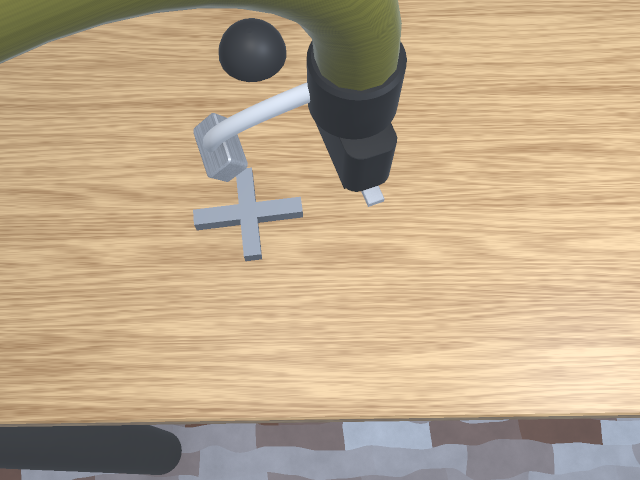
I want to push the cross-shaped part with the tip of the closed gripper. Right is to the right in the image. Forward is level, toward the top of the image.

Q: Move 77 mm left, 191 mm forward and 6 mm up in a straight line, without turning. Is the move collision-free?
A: No
